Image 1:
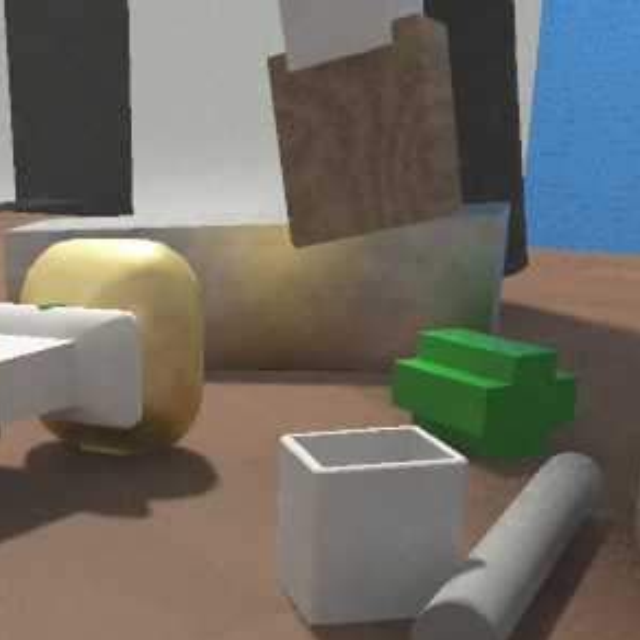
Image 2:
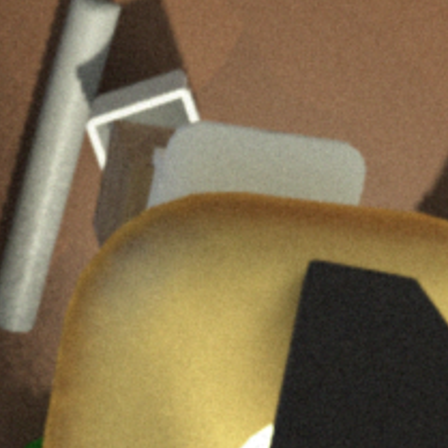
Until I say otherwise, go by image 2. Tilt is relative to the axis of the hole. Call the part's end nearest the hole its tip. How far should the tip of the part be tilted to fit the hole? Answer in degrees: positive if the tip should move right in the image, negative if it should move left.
+10°

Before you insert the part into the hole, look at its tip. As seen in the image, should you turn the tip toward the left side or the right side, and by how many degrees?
The right side, 10 degrees

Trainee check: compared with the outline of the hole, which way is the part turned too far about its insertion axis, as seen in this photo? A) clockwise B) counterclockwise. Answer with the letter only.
A

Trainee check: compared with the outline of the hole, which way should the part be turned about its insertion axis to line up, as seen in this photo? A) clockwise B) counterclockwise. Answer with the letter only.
B

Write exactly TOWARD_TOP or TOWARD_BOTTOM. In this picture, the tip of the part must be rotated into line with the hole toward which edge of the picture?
TOWARD_BOTTOM

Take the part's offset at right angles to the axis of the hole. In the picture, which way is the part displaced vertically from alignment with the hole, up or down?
Up
